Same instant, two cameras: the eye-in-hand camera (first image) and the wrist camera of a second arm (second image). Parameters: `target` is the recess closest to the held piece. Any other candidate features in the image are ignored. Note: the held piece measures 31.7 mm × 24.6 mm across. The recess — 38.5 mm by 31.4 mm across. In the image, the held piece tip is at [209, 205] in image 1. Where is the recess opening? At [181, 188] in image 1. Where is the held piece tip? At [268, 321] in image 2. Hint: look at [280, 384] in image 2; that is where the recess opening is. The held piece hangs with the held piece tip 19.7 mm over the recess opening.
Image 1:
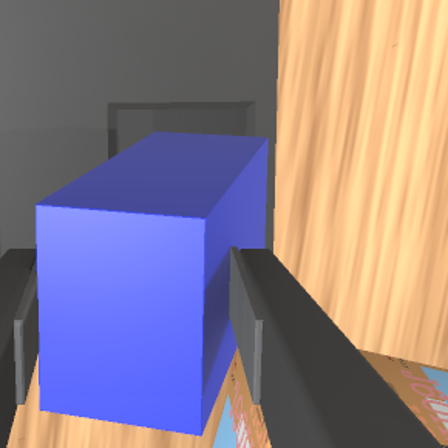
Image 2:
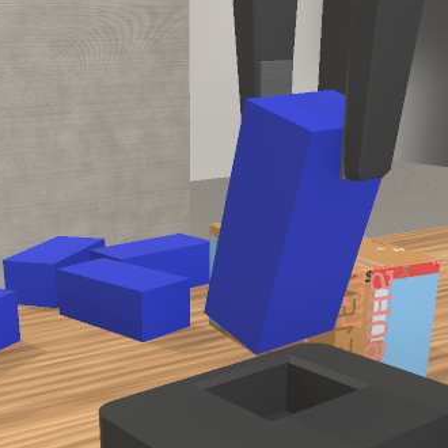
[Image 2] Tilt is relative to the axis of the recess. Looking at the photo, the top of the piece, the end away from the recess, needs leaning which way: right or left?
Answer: left

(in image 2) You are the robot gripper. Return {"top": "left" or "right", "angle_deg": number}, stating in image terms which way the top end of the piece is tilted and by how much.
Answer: {"top": "right", "angle_deg": 11}

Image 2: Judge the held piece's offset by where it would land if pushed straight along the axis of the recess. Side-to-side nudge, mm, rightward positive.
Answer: 5 mm

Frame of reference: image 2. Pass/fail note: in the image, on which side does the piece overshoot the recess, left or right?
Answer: Left

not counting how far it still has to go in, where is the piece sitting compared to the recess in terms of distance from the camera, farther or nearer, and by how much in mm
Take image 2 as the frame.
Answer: farther, 3 mm

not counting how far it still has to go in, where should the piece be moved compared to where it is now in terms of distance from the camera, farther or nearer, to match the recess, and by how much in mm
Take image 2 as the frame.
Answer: nearer, 3 mm

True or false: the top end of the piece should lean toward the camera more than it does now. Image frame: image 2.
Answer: False

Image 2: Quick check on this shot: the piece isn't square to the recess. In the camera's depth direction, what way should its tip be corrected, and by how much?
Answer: Toward the camera, 13°
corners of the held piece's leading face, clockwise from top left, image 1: [155, 131], [268, 137], [263, 280], [154, 269]
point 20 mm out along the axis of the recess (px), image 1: [186, 212]
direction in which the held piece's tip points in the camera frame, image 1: [0.28, -0.17, 0.94]
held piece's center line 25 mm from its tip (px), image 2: [287, 248]
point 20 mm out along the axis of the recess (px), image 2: [283, 323]
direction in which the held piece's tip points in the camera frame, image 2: [-0.10, 0.80, 0.60]
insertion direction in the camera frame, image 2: [0.04, 0.92, 0.38]
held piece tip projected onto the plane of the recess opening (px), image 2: [266, 380]
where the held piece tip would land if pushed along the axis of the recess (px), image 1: [202, 182]
